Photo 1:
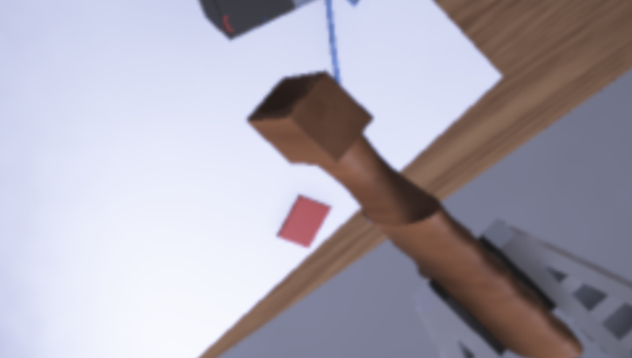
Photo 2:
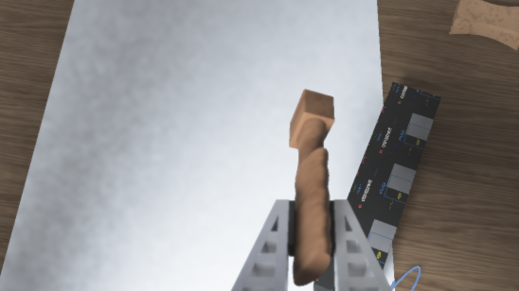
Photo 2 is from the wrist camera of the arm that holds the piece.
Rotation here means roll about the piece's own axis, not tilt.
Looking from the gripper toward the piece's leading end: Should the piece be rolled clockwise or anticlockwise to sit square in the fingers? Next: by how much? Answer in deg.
19 degrees anticlockwise
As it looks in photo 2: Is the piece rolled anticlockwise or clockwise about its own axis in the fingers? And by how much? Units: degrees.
19 degrees clockwise
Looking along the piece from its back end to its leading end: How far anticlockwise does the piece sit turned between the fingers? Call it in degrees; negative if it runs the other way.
-19
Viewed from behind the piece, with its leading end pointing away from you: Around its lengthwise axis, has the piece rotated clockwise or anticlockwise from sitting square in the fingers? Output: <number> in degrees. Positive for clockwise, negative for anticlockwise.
19
